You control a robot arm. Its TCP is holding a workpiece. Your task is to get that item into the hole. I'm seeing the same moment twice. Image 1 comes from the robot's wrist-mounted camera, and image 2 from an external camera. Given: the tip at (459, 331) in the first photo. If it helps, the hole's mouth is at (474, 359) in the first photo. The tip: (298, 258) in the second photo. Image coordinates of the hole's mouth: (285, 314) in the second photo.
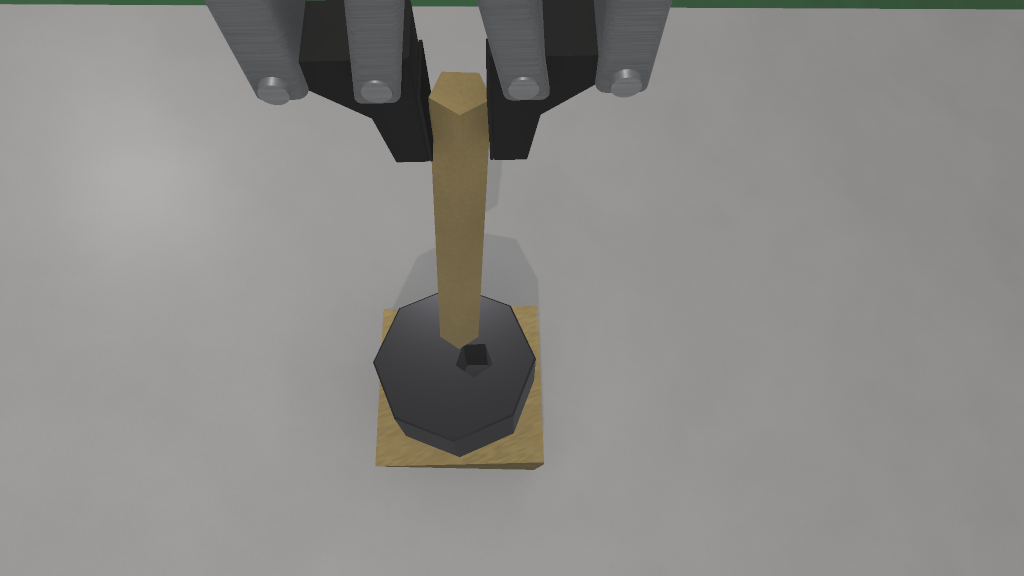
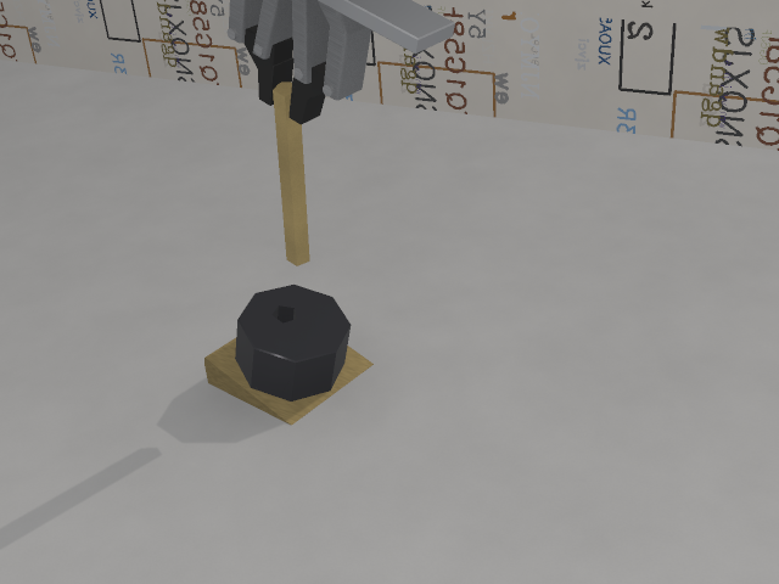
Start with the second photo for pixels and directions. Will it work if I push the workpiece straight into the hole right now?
No. Swing the workpiece's tail end 8° to the right and 3° further from the camera, pivoting on its tip. Shift the workpiece 3.6 mm to the left and 0.7 mm nearer to the camera. Then guide it straight in.
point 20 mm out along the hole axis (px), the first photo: (470, 339)
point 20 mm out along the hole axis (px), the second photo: (288, 282)
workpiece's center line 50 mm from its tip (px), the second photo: (292, 170)
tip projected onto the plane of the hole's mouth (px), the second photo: (292, 313)
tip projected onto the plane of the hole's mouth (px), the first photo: (467, 367)
